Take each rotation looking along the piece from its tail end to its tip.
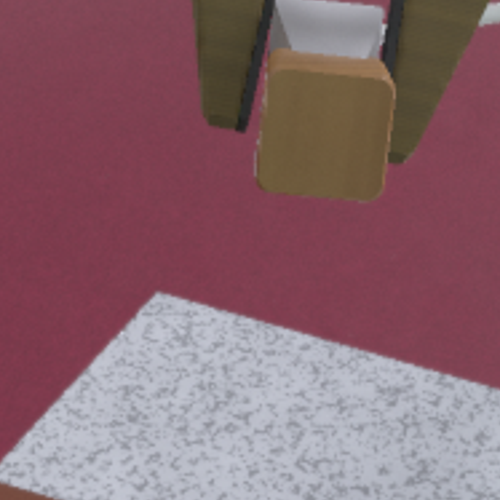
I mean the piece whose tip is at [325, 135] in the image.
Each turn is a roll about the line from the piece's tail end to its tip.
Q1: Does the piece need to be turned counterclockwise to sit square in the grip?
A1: Yes
